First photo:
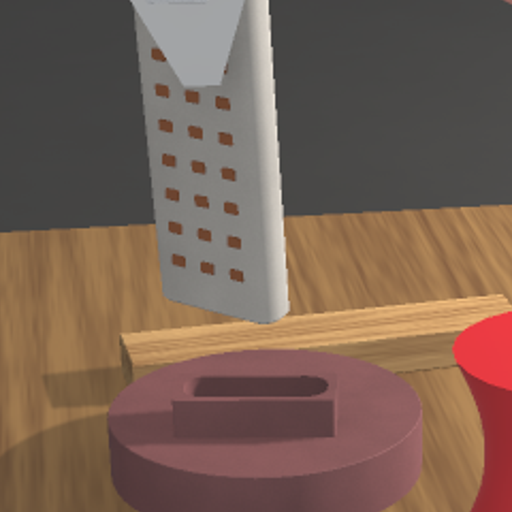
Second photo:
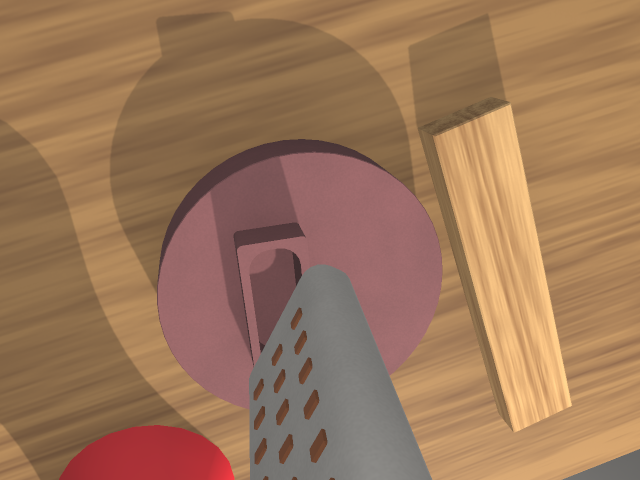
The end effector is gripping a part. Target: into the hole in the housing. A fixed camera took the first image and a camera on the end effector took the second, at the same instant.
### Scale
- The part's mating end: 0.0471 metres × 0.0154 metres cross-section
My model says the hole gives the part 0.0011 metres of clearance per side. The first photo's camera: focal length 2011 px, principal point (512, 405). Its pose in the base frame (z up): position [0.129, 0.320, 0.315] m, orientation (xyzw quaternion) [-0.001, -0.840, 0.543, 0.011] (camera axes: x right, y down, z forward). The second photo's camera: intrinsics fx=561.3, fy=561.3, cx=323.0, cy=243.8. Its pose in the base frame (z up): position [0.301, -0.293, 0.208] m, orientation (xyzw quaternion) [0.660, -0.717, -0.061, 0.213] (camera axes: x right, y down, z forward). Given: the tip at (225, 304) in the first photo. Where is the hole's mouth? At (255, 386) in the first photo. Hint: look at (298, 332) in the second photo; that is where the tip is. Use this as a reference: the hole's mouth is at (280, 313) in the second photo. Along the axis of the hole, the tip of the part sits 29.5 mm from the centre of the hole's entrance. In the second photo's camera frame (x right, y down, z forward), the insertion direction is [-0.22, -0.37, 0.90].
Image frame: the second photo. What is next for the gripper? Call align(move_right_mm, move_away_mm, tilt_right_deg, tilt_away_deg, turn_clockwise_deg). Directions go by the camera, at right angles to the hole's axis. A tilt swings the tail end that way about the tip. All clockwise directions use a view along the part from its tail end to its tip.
align(-3.5, 8.8, 5, 3, -32)

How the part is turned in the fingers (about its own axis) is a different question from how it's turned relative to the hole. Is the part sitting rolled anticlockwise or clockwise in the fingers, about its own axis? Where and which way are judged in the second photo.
clockwise
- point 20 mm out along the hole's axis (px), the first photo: (253, 332)
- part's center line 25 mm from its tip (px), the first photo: (220, 237)
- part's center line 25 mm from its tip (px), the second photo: (307, 381)
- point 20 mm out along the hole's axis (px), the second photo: (290, 343)
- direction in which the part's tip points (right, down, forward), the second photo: [-0.13, -0.36, 0.93]
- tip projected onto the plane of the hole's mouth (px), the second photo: (282, 289)
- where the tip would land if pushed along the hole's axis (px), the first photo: (229, 384)

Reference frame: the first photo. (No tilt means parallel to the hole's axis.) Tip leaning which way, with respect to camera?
Away from the camera.

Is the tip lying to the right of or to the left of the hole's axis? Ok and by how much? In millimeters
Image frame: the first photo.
9 mm left

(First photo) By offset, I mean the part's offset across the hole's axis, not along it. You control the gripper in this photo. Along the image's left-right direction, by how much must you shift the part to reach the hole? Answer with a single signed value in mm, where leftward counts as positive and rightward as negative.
-9 mm
